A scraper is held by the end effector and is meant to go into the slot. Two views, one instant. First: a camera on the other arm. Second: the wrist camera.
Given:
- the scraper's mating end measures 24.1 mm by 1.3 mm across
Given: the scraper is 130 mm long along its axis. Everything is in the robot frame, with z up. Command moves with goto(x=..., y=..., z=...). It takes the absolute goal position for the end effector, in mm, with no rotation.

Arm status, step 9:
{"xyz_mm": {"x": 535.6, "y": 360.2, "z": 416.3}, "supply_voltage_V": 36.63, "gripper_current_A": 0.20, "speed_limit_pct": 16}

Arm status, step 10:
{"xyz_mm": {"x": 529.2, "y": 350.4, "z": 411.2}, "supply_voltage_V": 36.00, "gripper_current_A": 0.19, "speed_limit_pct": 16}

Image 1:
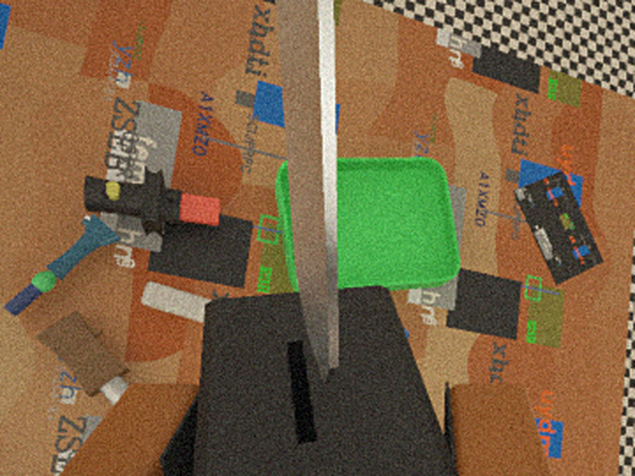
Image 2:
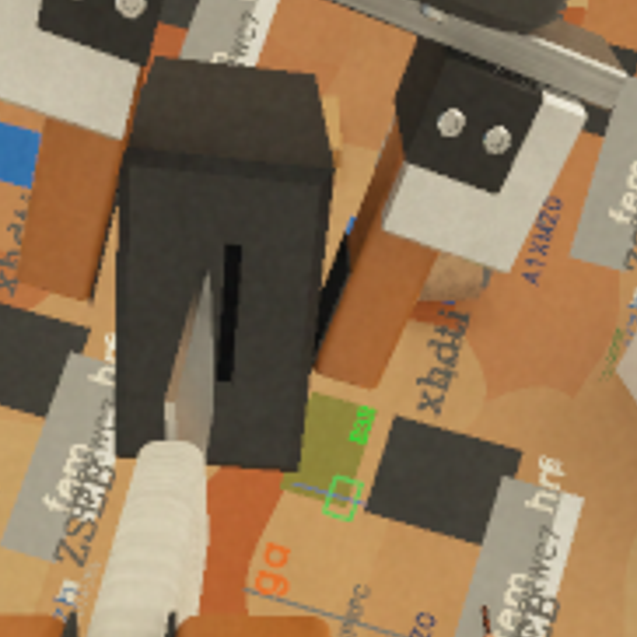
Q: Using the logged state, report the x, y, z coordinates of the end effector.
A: {"x": 529.2, "y": 350.4, "z": 411.2}
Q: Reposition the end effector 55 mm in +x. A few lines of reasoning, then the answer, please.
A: Now at {"x": 529.2, "y": 350.4, "z": 411.2}
Move by {"x": 55.0, "y": 0.0, "z": 0.0}
x: 529.2 + 55.0 = 584.2
y: 350.4 + 0.0 = 350.4
z: 411.2 + 0.0 = 411.2
Answer: goto(x=584.2, y=350.4, z=411.2)
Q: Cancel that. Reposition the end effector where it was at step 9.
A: goto(x=535.6, y=360.2, z=416.3)
